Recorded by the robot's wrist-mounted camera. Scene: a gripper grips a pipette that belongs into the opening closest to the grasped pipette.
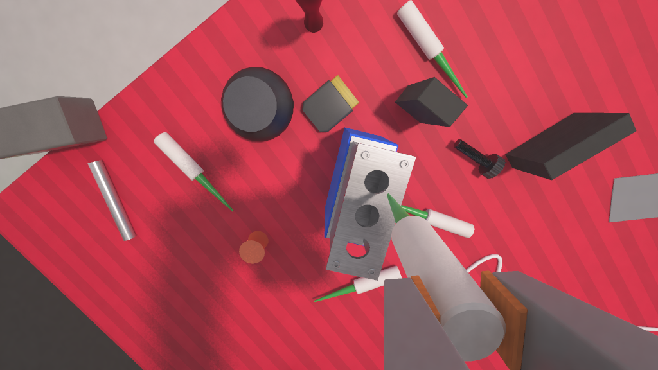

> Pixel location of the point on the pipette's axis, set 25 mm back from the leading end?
(397, 211)

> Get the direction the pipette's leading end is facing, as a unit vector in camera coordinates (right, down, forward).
[0.01, -0.27, 0.96]

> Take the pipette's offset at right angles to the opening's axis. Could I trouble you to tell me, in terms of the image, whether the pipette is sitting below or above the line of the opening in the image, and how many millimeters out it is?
Below, 3.8 mm

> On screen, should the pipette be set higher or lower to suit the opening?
higher

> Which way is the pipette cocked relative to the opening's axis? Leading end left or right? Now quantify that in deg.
Right, 1°

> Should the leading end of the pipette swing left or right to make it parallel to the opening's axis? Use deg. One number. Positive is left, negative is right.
1

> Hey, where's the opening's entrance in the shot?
(376, 182)

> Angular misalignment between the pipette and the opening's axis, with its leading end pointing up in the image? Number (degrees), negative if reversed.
2

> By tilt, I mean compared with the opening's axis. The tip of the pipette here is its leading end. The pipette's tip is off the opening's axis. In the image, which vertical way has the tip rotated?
Up

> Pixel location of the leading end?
(388, 194)

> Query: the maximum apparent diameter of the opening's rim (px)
25 px

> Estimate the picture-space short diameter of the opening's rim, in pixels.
24 px

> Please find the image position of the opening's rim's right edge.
(389, 182)

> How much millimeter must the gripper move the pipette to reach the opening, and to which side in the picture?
4.1 mm to the left

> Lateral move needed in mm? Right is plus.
-4.1 mm
